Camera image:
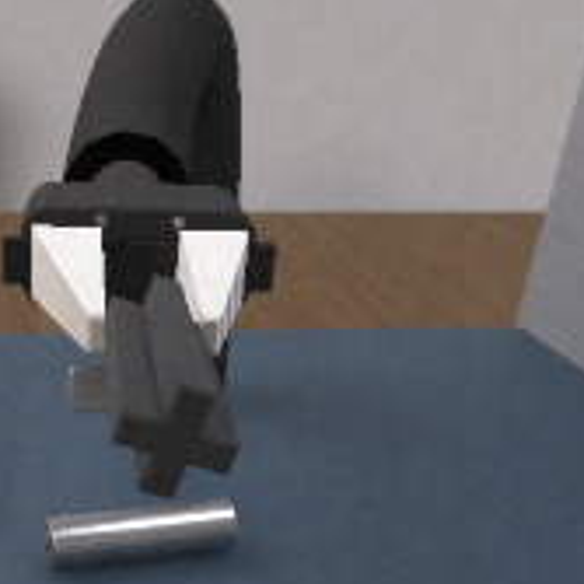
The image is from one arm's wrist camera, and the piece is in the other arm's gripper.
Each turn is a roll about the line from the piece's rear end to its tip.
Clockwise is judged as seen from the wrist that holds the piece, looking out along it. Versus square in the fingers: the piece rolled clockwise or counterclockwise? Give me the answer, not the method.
counterclockwise

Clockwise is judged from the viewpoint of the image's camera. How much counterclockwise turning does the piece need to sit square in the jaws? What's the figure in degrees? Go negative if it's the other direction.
16

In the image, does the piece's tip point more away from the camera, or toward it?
toward

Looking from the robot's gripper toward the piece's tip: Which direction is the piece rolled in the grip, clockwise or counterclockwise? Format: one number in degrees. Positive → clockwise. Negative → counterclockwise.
-16

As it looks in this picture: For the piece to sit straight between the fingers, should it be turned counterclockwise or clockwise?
counterclockwise
